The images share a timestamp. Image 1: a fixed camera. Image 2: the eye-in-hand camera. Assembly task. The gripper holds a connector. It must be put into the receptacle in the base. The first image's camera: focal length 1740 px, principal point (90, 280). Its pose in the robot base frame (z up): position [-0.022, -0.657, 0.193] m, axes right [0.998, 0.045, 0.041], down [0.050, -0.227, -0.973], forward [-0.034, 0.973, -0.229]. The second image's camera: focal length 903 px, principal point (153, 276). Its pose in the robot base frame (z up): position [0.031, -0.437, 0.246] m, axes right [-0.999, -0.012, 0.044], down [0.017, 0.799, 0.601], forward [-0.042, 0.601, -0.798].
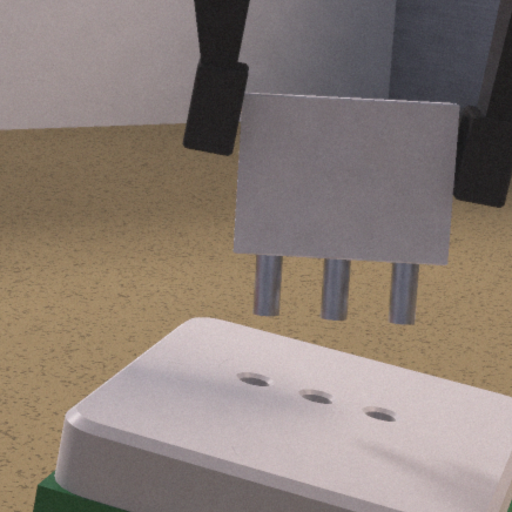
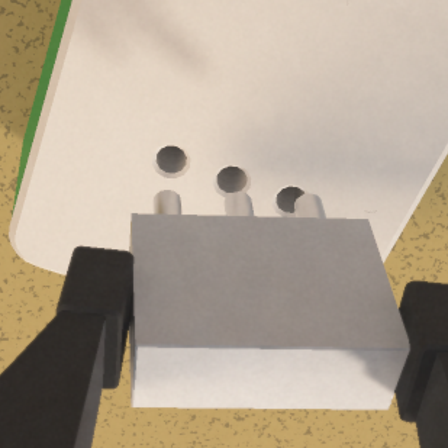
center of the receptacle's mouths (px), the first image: (317, 396)
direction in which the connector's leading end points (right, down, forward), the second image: [-0.04, -0.68, 0.73]
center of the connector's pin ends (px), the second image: (237, 202)
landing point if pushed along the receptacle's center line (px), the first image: (314, 404)
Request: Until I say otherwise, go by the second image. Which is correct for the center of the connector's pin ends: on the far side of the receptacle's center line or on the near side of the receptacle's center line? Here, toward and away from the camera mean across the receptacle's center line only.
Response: near side
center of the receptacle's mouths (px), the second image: (231, 181)
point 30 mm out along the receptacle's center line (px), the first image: (351, 240)
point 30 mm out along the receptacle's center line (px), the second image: (229, 271)
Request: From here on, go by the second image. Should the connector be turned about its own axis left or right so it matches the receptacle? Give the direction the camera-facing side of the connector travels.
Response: right
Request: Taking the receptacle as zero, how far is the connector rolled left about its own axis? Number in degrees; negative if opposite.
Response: 14
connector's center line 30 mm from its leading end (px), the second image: (259, 331)
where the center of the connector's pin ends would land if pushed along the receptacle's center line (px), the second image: (238, 158)
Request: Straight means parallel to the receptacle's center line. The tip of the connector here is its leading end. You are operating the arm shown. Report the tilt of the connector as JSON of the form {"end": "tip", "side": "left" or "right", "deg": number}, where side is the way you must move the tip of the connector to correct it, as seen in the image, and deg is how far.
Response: {"end": "tip", "side": "right", "deg": 7}
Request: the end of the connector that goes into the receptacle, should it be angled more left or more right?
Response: right
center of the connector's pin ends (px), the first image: (333, 318)
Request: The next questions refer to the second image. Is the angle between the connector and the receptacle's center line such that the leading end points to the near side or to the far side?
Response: near side
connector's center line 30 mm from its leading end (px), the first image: (345, 150)
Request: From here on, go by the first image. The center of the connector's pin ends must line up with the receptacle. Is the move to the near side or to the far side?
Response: far side
